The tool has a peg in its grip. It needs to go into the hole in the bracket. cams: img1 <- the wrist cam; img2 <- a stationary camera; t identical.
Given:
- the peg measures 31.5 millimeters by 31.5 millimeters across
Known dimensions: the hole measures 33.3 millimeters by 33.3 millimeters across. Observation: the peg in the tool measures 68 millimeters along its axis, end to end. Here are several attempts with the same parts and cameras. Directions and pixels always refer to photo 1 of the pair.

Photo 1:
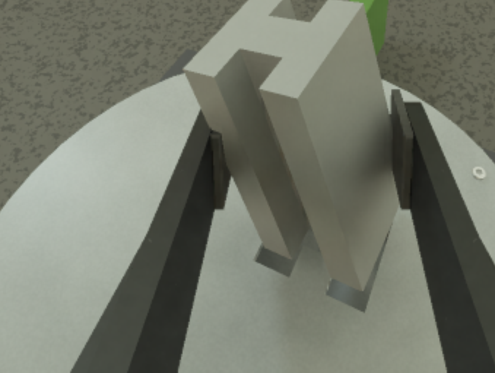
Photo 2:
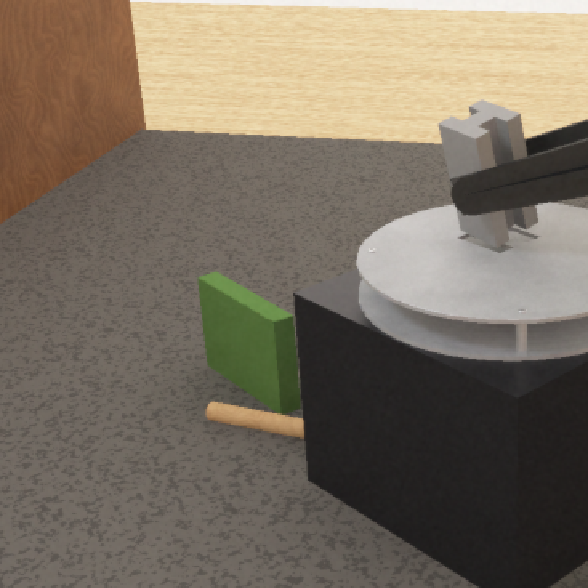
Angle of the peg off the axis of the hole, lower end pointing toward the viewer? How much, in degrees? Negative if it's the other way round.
+4

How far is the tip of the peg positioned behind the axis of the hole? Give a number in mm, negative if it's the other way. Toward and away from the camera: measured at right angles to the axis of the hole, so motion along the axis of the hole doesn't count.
+0.6

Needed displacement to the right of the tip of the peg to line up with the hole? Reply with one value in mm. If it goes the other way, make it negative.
-2.1

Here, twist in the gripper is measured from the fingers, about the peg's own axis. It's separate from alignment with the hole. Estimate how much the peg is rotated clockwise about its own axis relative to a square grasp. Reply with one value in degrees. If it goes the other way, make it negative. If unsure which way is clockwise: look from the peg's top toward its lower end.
+30

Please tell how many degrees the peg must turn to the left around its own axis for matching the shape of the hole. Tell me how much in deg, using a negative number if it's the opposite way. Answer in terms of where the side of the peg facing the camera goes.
-6

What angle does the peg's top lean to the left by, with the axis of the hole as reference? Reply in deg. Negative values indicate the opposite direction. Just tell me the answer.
+14
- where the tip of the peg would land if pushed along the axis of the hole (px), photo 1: [336, 228]

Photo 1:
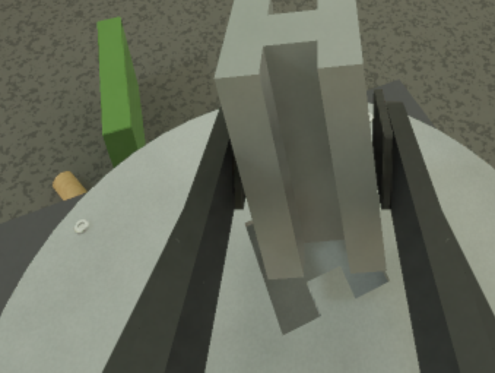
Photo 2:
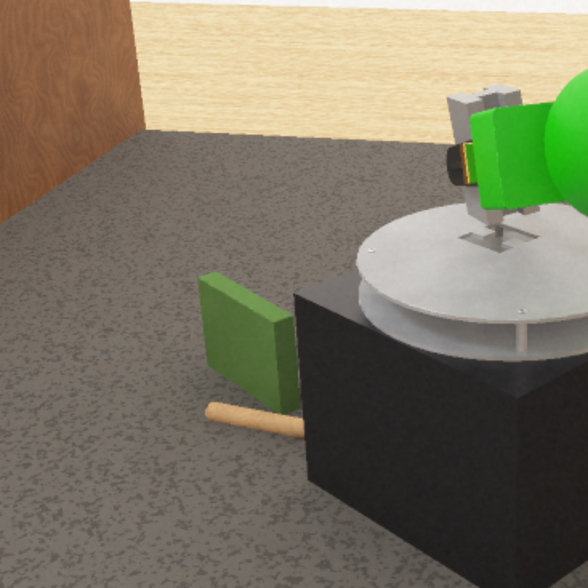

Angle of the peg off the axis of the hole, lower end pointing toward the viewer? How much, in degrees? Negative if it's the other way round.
+7

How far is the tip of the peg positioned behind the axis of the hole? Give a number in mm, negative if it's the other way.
+1.5

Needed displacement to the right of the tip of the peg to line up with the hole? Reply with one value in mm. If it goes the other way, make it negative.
-3.4

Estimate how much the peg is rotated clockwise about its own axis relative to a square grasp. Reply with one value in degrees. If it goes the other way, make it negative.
0

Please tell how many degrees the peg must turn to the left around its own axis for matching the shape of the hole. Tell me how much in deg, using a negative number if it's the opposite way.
-24

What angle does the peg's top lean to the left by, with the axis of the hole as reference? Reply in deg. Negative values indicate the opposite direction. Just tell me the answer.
+8
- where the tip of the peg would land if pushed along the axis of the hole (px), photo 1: [325, 245]

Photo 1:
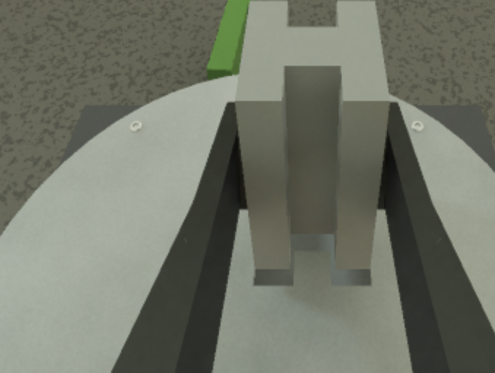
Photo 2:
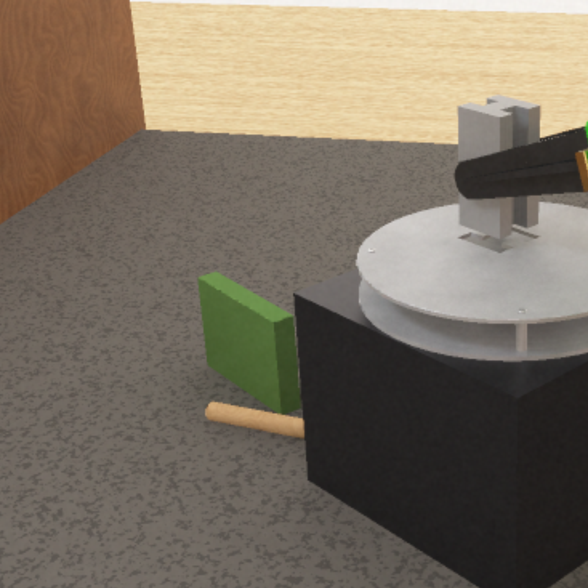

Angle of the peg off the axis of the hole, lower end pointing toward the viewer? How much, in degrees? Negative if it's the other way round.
0

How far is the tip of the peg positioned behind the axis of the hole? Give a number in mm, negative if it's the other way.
0.0

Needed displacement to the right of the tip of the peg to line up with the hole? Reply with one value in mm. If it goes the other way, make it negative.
0.0

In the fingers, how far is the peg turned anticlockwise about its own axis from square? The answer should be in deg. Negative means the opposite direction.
0

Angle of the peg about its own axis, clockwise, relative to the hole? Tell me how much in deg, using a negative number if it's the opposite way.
0

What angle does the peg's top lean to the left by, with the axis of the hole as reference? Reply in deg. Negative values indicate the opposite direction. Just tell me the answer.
0
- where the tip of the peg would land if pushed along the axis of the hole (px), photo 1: [312, 226]

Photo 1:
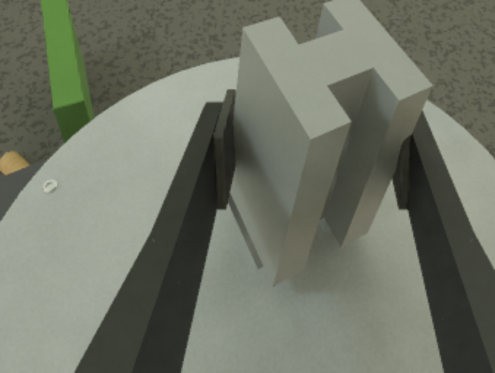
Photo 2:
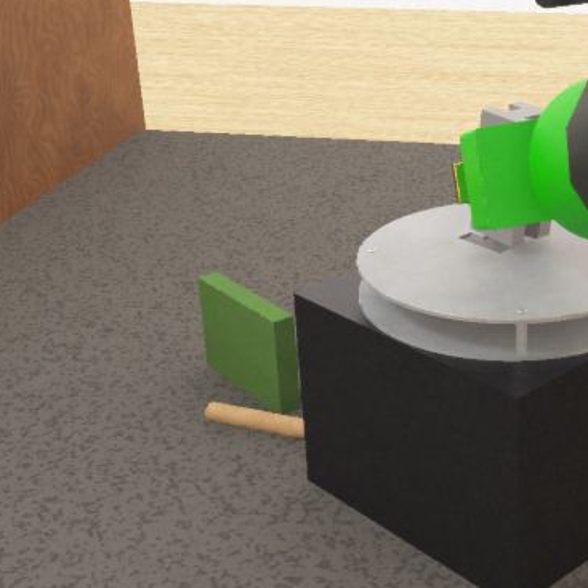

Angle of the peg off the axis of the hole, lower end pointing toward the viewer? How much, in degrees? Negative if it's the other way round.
-2

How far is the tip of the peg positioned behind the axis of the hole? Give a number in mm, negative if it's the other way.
-7.9

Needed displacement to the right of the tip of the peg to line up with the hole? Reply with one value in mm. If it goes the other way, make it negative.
-4.2

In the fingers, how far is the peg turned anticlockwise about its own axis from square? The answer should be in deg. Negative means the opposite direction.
+30

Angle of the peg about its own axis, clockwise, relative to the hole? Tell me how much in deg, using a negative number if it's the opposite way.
-1

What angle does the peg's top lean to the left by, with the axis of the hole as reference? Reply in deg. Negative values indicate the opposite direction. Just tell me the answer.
-5
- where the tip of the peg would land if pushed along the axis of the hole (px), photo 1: [295, 218]
